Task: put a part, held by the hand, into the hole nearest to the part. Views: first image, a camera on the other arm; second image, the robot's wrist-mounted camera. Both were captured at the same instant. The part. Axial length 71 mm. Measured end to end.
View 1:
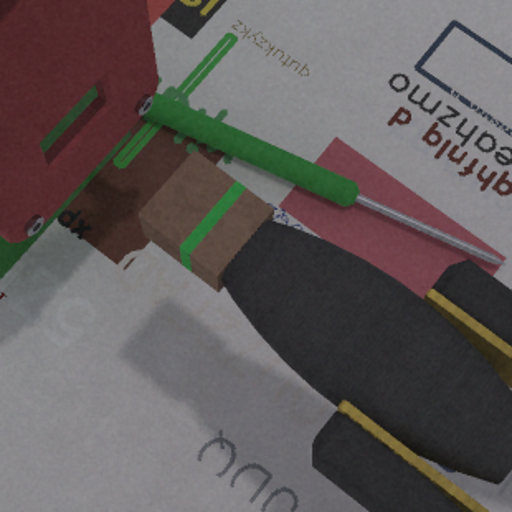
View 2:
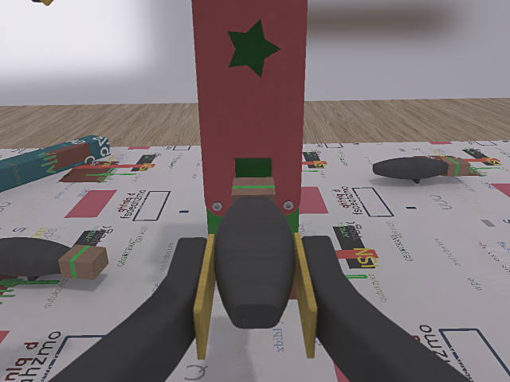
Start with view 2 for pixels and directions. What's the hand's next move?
It's lined up and straight, so push it straight in.
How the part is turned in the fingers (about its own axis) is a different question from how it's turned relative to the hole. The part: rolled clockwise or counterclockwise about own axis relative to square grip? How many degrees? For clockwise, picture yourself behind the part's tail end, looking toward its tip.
0°
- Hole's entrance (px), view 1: (77, 123)
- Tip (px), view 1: (167, 191)
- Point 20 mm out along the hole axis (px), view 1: (167, 192)
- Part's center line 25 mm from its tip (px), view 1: (285, 281)
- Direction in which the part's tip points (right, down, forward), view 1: [-0.78, -0.59, 0.18]
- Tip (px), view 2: (253, 188)
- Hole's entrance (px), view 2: (253, 170)
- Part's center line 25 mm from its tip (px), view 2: (254, 219)
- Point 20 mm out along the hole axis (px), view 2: (253, 188)
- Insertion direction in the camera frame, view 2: [0.00, -0.39, 0.92]
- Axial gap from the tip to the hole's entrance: 20.0 mm
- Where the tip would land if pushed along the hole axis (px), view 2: (253, 170)
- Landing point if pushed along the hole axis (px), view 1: (77, 123)
